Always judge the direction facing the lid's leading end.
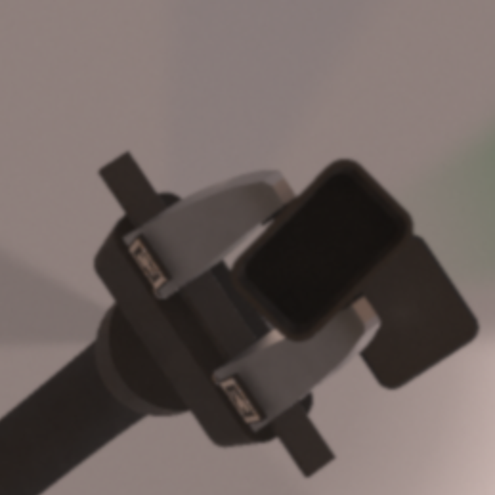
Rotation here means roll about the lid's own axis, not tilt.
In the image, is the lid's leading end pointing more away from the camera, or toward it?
toward
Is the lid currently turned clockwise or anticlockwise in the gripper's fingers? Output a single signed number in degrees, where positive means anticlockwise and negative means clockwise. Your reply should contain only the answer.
11
